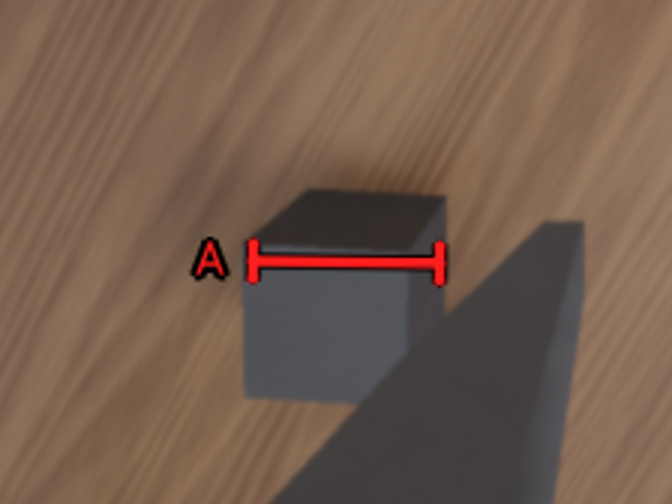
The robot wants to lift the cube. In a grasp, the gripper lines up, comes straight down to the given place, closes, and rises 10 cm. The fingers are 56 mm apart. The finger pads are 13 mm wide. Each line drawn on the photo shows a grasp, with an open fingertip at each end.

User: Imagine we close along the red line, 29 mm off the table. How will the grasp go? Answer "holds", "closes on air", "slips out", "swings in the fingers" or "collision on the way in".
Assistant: holds
